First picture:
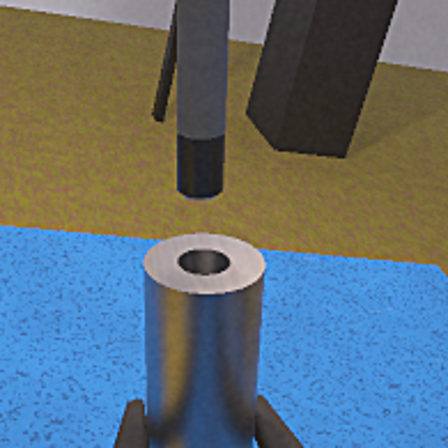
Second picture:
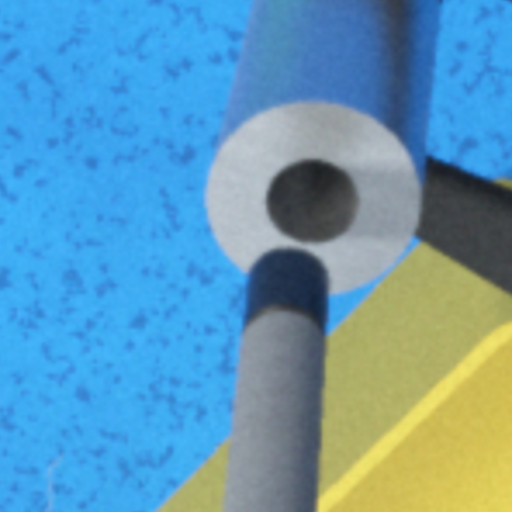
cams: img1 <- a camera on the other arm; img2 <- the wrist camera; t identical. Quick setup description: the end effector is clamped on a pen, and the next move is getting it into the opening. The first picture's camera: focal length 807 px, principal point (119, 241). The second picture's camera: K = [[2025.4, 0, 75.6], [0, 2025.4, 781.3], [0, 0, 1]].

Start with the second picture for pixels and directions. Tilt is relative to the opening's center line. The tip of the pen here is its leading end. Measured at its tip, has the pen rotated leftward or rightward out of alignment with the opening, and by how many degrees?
Leftward, 3.3°
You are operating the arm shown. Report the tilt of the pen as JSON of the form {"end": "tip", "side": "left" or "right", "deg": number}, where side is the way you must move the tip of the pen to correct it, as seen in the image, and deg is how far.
{"end": "tip", "side": "right", "deg": 3.3}
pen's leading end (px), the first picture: (199, 192)
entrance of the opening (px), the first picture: (203, 261)
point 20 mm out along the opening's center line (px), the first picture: (206, 144)
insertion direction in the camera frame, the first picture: [0.03, 0.88, 0.47]
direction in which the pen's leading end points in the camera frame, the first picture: [0.04, 0.85, 0.53]
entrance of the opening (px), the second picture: (312, 202)
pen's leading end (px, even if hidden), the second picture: (288, 276)
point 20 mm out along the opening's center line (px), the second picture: (290, 324)
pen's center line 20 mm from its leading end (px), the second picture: (277, 417)
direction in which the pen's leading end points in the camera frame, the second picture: [0.12, -0.73, 0.67]
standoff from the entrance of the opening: 11.7 mm
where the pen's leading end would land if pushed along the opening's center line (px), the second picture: (301, 206)
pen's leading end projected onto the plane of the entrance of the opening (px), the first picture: (198, 259)
